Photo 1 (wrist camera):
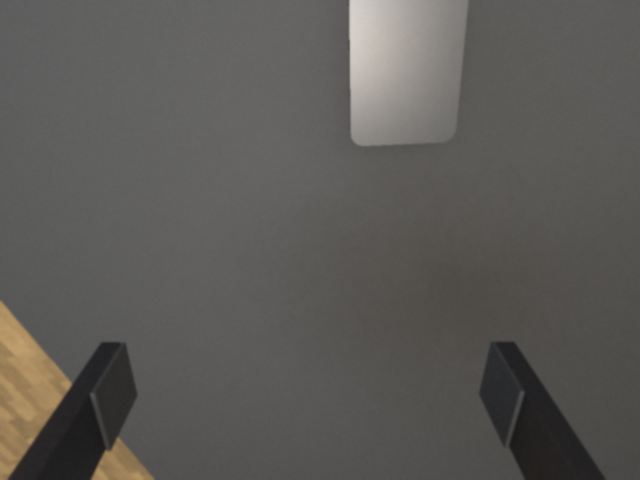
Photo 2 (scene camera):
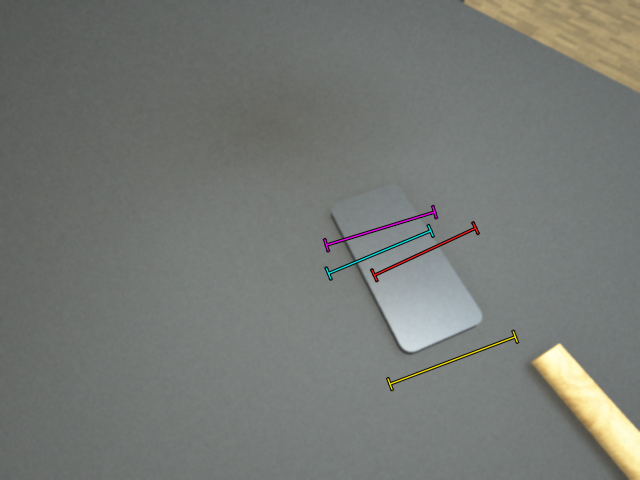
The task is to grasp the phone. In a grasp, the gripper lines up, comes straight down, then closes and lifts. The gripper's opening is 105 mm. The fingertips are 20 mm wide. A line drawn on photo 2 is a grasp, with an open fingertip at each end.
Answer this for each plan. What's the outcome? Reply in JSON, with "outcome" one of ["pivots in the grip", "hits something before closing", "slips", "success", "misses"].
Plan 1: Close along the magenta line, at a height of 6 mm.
{"outcome": "success"}
